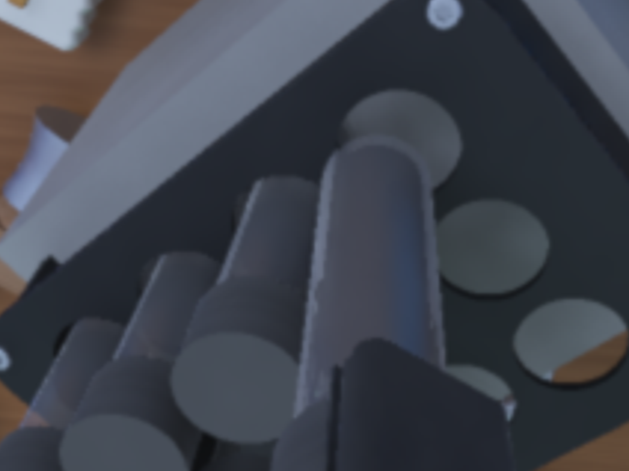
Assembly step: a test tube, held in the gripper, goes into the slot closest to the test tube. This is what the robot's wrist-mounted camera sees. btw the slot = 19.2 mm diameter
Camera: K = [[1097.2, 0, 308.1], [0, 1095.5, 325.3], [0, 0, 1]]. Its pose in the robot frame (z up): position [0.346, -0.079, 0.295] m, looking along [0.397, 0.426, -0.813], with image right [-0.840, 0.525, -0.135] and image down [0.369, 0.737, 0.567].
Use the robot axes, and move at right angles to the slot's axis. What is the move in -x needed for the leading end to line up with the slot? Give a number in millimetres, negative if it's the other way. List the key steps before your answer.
Move right ≈ 2.4 mm, along [-0.78, 0.62, 0.00]
Move away from the camera ≈ 1.4 mm, along [0.62, 0.78, 0.00]
x: 2.4 × -0.78 + 1.4 × 0.62 = -1.0 mm
Final answer: 1.0
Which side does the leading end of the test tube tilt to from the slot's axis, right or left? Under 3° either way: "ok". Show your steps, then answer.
Leading end at [376, 182]
30 mm back along its center line: [374, 287]
If it were straight, that would be at [355, 297]
The difference has a component of 17.2 px right
At about 8.33 px/mm, that's 17.2 / 8.33 = 2.1 mm
Its rear end leans asin(2.1 / 30) = 4° that way, so its leading end points left
Final answer: left
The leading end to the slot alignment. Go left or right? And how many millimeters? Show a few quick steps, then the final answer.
Leading end at [376, 182], slot at [398, 148]
Gap along the axis ≈ 14.9 mm
Pushed straight in, it lands at [384, 138]
Its miss has a component of 15.5 px left
Scale that way ≈ 6.49 px/mm
Offset = 15.5 / 6.49 = 2.4 mm
Final answer: right, 2.4 mm
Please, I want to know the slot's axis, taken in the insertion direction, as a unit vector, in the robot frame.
[0.00, 0.00, -1.00]
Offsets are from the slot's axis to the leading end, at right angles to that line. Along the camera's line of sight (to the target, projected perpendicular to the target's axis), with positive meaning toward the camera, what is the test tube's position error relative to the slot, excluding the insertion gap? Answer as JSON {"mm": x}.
{"mm": 1.4}
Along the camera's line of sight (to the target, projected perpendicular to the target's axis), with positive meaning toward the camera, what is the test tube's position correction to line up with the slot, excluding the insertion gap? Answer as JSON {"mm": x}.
{"mm": -1.4}
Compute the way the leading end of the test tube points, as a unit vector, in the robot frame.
[0.09, 0.00, -1.00]
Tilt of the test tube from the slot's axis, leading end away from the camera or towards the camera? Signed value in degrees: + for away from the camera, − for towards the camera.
3
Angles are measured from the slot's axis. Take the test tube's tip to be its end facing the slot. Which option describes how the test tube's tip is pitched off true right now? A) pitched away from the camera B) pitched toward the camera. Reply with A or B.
A
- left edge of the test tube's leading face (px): [328, 176]
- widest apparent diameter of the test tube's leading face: 97 px
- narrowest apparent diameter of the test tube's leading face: 88 px
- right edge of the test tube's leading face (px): [424, 189]
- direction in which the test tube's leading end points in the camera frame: [0.06, -0.53, 0.85]
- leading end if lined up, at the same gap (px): [391, 193]
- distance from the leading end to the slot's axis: 2.8 mm
